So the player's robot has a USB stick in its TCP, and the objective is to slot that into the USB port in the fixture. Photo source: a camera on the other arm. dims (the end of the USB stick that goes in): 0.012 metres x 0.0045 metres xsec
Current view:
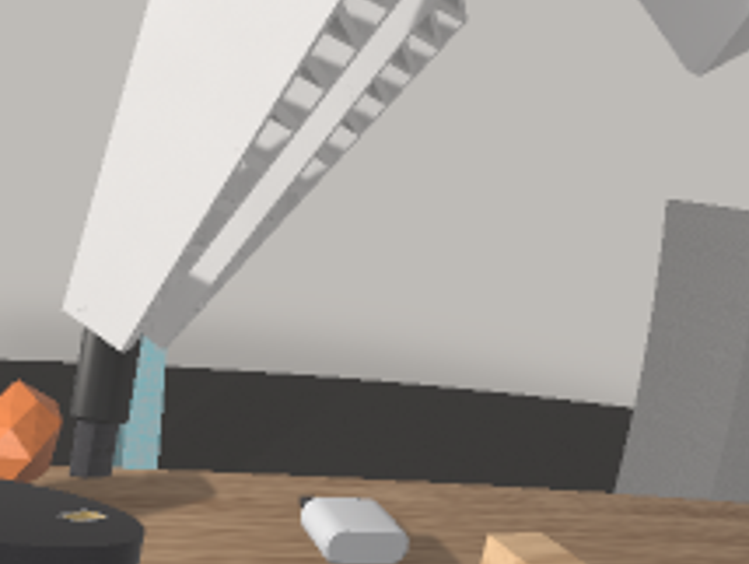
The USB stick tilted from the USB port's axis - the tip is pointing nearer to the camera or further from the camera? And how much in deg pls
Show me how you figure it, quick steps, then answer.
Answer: If it were straight, the USB stick would be seen about 82° from end-on
It's seen about 83° from end-on
Its rear end leans 83 - 82 = 1° further from the camera, so its tip points nearer to the camera
=> 1° nearer
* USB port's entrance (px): (83, 516)
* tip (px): (90, 475)
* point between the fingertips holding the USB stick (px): (117, 329)
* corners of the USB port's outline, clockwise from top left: (60, 516), (86, 511), (105, 515), (80, 521)
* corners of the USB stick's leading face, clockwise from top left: (67, 475), (93, 472), (111, 476), (86, 479)
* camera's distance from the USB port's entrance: 17.9 cm

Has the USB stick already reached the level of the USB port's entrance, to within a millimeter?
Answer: no
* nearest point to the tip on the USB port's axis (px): (89, 475)
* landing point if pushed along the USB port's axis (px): (83, 516)
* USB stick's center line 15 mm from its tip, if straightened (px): (101, 406)
